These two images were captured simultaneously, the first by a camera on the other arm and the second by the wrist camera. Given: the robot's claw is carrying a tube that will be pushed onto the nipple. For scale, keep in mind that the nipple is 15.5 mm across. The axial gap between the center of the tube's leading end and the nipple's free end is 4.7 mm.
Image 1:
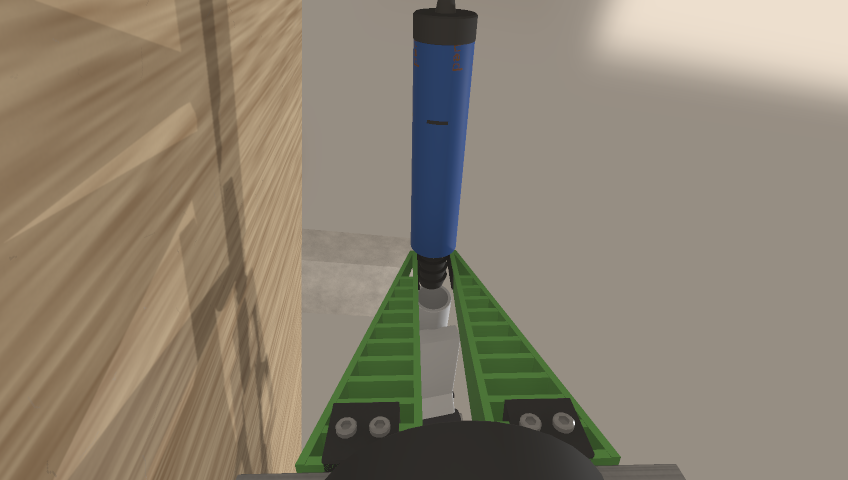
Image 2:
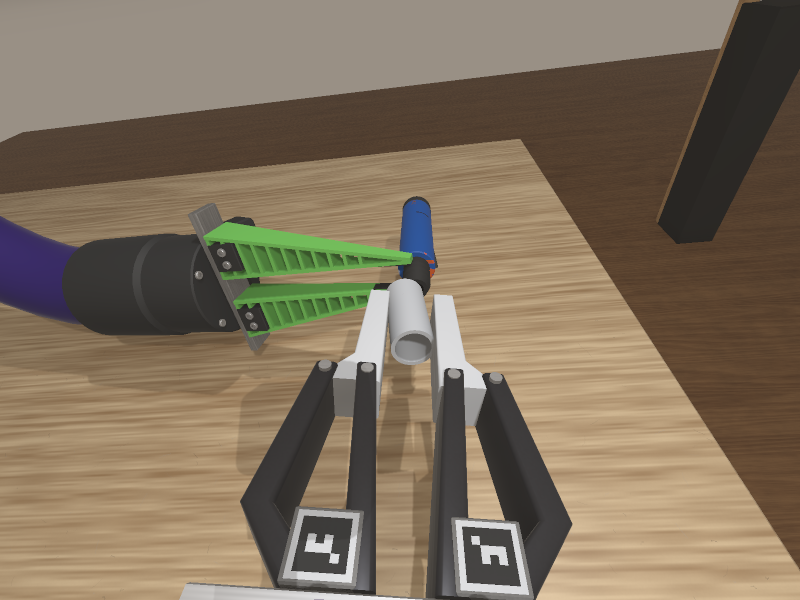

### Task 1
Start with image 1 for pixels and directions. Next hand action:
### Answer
Tilt the tube's back end 6° towards the camera, pivoting on its leading end. Shift the tube 1 mm left and 6 mm away from the camera. Then push it straight on.
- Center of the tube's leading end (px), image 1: (432, 296)
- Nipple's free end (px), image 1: (431, 281)
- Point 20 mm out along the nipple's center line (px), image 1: (429, 308)
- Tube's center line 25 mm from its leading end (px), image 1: (429, 325)
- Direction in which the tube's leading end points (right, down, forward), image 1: [0.05, -0.74, -0.67]
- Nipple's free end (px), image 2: (416, 289)
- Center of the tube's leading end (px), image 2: (404, 294)
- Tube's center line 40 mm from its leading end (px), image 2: (412, 342)
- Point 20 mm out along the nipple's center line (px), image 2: (416, 310)
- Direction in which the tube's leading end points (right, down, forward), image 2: [-0.08, -0.57, 0.82]
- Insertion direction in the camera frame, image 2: [0.04, -0.57, 0.82]
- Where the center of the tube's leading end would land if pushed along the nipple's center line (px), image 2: (404, 289)
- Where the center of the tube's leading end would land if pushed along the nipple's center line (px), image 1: (433, 290)
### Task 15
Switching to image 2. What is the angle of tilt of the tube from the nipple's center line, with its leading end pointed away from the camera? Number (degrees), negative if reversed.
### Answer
0
